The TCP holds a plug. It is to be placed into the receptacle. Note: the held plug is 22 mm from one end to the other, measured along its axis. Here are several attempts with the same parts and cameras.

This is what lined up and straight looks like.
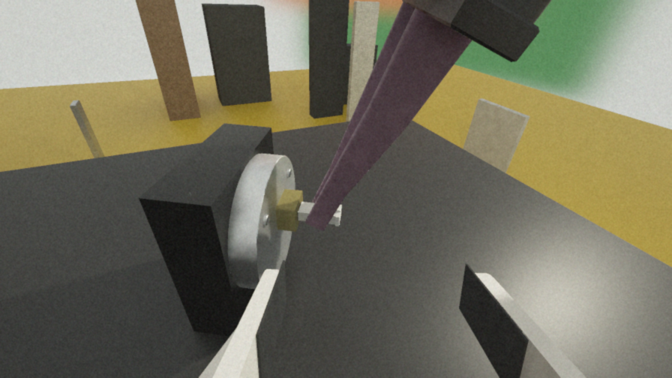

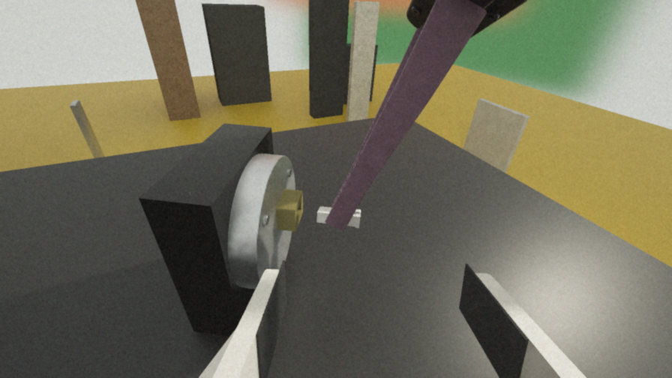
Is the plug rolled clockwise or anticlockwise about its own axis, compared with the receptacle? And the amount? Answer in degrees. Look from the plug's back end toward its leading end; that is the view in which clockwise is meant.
Clockwise, 18.5°
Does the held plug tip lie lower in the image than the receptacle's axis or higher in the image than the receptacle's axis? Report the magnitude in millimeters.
Lower, 0.6 mm
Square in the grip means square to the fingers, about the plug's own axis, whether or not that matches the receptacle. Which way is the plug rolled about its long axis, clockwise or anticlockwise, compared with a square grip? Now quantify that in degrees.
0.0°
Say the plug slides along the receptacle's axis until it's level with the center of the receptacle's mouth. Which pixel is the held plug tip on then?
(298, 212)
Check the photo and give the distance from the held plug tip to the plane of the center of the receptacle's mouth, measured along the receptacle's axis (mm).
10.4 mm

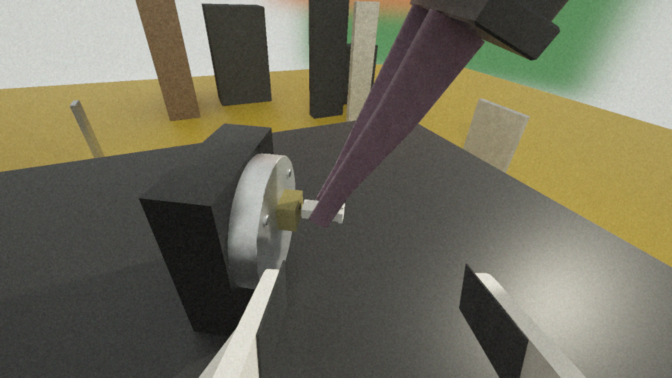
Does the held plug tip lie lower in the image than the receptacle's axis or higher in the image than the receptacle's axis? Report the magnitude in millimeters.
Higher, 1.3 mm
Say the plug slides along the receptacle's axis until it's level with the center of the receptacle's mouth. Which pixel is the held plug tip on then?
(299, 208)
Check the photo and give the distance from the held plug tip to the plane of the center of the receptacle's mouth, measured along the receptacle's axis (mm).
1.6 mm

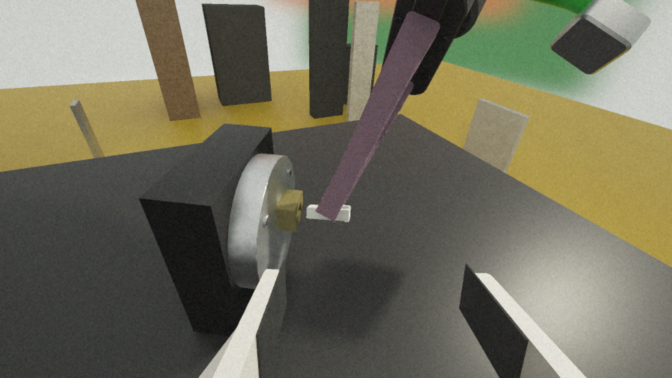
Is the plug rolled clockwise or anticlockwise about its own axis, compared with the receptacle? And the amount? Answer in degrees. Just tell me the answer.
Clockwise, 27.3°
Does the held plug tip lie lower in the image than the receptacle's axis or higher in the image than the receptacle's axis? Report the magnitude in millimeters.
Higher, 0.3 mm
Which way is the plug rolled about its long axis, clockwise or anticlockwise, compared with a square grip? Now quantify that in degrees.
Anticlockwise, 17.4°
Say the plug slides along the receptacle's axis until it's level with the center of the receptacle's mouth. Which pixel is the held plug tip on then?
(298, 210)
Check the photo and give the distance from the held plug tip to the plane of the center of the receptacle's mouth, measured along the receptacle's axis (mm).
5.0 mm

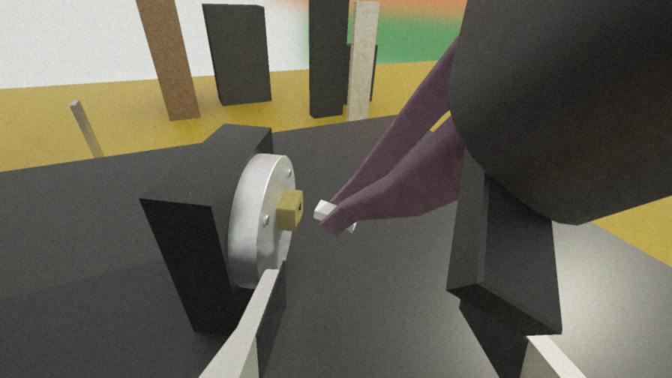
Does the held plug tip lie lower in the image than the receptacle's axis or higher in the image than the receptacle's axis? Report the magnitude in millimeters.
Higher, 2.1 mm
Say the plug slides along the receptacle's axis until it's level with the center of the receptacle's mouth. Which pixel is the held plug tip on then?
(299, 206)
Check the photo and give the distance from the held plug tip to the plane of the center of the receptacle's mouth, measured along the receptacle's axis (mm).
9.3 mm

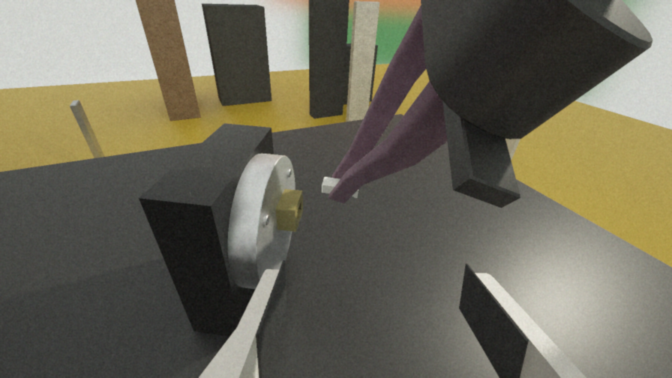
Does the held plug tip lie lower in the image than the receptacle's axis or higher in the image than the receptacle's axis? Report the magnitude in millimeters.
Higher, 16.2 mm
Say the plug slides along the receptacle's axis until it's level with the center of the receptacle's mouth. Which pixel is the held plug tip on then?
(309, 183)
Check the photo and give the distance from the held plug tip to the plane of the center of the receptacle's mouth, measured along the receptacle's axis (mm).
8.2 mm

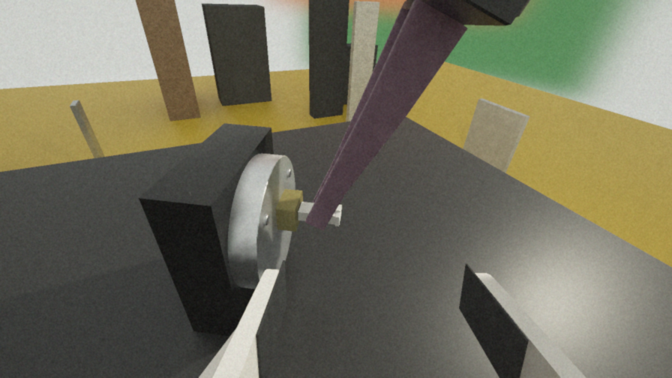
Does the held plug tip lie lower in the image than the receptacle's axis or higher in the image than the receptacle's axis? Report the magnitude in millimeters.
0.0 mm
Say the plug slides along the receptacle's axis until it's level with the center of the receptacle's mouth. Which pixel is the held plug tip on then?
(299, 210)
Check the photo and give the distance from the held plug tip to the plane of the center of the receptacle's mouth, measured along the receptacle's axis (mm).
0.2 mm

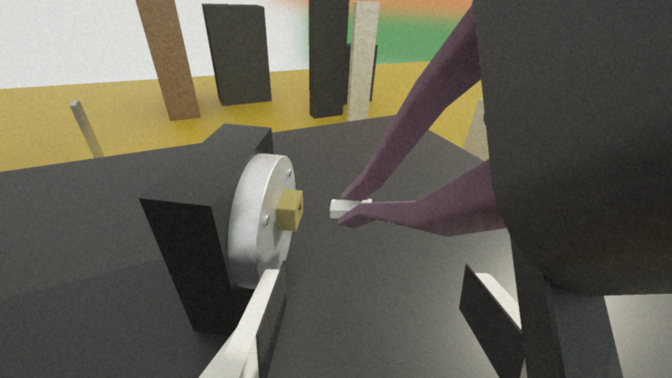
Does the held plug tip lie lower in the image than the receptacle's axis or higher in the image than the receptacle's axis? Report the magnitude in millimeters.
Higher, 2.9 mm
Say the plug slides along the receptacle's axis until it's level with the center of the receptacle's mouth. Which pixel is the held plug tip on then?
(301, 205)
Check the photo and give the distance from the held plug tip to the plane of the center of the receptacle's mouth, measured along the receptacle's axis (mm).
16.3 mm
